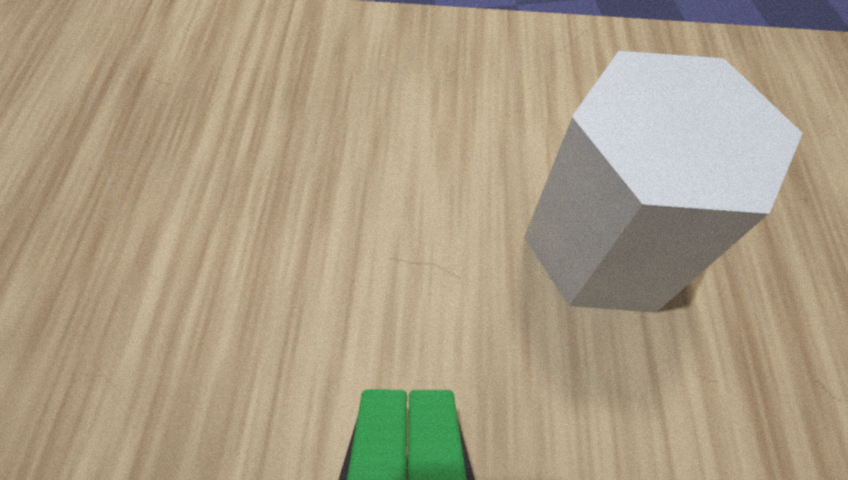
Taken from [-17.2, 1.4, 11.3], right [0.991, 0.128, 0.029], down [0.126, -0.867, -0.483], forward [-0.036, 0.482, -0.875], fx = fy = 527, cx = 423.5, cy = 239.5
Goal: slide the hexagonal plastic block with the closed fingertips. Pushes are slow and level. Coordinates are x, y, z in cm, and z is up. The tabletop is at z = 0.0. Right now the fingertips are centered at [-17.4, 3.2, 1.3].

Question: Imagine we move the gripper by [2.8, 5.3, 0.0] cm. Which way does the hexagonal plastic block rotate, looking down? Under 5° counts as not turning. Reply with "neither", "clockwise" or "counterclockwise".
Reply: clockwise

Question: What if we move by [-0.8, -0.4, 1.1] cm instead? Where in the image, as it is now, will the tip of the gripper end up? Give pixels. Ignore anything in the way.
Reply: [357, 427]
